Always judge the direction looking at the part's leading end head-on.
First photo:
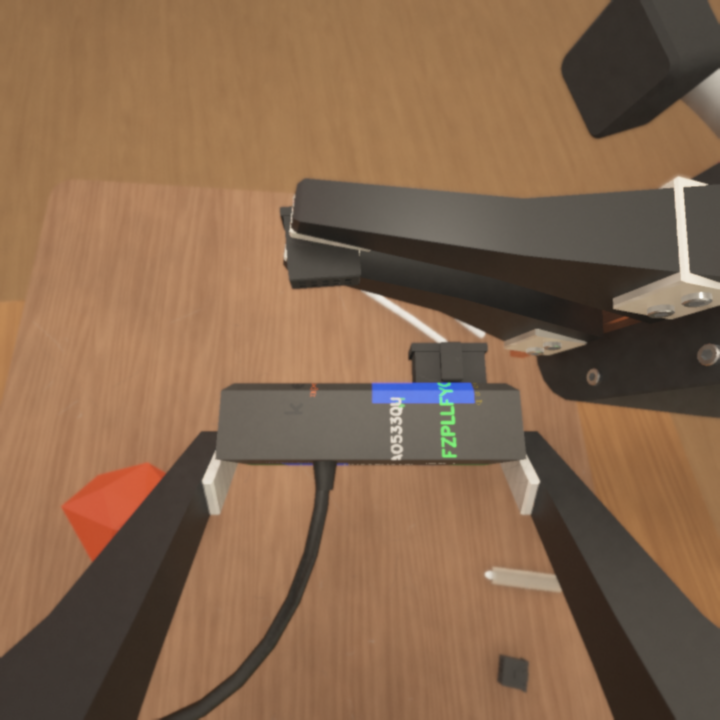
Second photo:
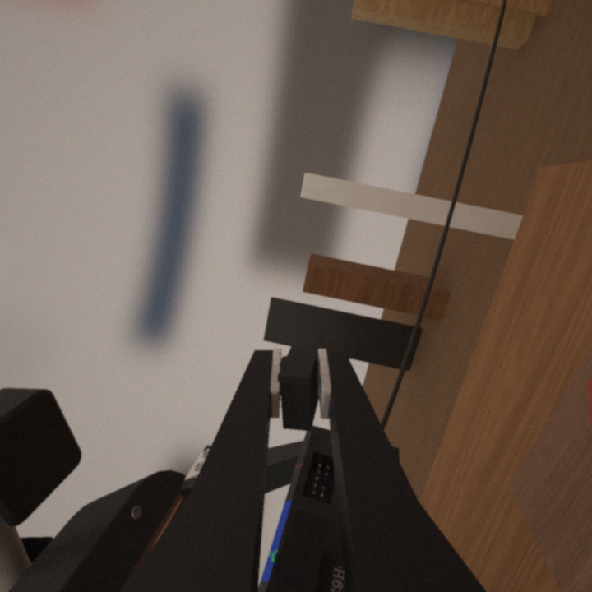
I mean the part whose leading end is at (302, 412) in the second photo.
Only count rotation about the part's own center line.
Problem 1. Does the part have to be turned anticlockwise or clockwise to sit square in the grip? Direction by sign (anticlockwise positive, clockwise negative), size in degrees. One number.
-11.4
